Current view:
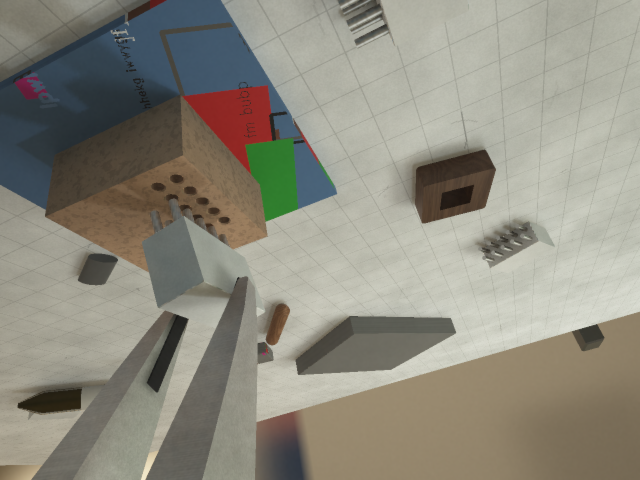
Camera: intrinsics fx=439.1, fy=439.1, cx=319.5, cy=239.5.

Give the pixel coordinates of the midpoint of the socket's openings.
[193, 205]
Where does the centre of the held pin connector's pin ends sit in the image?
[190, 225]
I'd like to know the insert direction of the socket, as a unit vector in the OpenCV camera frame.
[-0.19, -0.84, 0.51]
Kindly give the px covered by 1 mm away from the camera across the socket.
1.5
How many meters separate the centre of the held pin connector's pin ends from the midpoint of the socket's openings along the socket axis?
0.0091 m
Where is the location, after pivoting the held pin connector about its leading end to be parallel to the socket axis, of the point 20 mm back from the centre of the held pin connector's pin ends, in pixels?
[192, 271]
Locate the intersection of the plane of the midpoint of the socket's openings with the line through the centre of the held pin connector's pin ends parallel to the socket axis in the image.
[189, 206]
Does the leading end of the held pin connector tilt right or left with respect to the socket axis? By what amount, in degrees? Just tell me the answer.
12 deg left
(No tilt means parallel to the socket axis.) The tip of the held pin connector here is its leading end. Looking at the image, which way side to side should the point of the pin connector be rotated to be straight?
Right
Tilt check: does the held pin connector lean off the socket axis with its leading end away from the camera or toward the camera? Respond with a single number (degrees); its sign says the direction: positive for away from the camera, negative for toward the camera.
+3
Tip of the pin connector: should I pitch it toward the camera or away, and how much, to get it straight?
Toward, 3°
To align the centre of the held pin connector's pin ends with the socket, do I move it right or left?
right
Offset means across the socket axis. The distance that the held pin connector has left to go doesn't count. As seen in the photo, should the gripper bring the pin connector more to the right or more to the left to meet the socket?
It should bring it more to the right.
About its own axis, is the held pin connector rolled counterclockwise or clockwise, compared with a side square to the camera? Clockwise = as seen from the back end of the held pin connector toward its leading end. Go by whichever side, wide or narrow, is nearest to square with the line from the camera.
counterclockwise
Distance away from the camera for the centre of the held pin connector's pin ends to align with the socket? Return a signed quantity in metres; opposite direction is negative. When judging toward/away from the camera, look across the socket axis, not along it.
-0.0007
